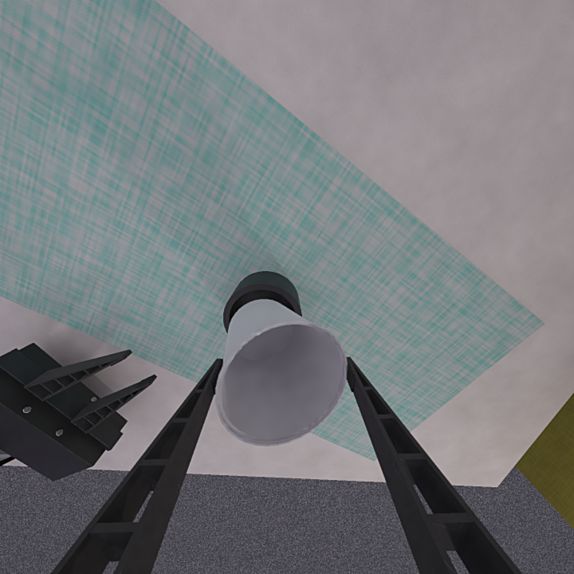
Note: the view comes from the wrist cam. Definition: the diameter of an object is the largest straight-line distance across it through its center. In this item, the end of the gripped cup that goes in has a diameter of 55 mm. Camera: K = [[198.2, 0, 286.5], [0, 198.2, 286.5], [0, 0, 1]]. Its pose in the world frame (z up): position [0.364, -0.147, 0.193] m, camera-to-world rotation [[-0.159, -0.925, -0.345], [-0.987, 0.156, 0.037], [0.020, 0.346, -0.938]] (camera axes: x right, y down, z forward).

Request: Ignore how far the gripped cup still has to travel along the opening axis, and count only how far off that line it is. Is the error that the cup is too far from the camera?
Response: Yes
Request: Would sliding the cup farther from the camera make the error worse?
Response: Yes
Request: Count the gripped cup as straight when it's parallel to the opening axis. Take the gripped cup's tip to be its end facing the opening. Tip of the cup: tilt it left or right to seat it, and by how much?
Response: Right by 15°
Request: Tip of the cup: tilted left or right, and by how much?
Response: Left by 15°
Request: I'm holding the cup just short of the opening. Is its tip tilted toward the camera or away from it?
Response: Away from the camera.
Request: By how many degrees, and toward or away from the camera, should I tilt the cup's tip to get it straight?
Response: 12 degrees, toward the camera.
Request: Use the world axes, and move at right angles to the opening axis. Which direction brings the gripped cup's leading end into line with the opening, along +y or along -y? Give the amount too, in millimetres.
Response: 0 mm
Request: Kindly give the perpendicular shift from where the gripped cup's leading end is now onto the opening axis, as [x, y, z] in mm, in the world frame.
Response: [3.6, -0.4, 0.0]
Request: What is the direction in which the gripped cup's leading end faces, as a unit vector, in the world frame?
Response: [-0.10, 0.30, -0.95]
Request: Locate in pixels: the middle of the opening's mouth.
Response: (262, 321)
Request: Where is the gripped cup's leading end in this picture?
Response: (262, 330)
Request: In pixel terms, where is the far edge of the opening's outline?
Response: (258, 348)
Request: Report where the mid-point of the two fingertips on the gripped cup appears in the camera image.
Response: (283, 363)
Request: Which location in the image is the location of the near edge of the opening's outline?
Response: (268, 290)
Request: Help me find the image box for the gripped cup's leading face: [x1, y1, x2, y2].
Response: [228, 299, 292, 360]
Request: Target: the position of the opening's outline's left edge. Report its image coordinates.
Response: (229, 315)
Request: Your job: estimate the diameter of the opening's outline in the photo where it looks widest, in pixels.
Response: 67
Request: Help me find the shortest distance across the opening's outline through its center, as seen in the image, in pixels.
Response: 59
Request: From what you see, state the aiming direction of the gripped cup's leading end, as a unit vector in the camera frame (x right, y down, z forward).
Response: [-0.30, -0.19, 0.93]
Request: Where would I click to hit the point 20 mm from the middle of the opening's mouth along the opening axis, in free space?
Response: (260, 333)
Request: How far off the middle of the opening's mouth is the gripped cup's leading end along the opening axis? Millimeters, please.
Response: 10 mm
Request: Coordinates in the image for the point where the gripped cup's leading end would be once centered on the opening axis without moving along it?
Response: (261, 327)
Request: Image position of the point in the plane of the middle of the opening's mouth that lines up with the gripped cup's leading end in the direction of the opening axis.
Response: (263, 324)
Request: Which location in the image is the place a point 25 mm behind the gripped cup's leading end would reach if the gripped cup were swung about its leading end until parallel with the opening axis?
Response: (258, 349)
